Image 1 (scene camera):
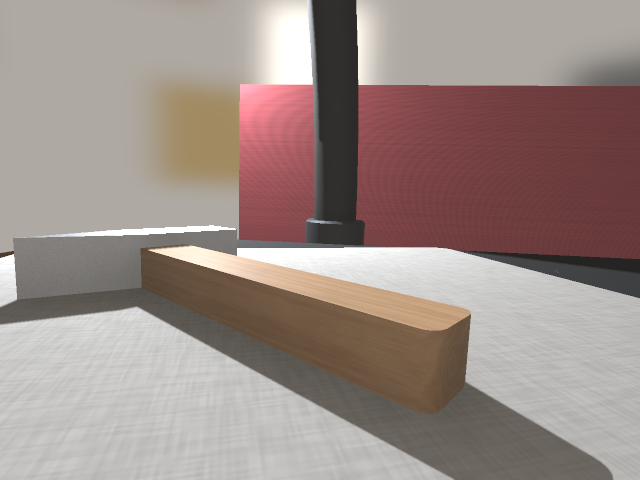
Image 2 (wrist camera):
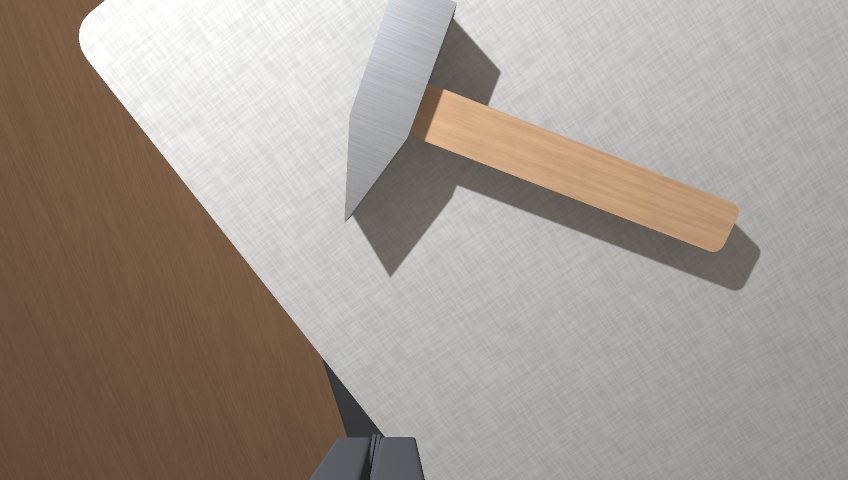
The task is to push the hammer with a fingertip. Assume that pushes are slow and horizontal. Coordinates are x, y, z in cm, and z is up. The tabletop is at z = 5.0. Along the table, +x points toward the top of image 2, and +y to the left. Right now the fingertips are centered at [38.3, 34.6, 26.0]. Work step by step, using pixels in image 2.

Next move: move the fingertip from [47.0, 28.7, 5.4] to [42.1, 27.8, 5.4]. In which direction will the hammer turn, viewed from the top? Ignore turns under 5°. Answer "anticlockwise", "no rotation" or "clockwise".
Center of mass: [410, 99]
Path: [518, 87] to [530, 177]
Looking along the push, its line passes 5.9 cm left of the center of mass.
Pushing on the left turns it clockwise.
Answer: clockwise
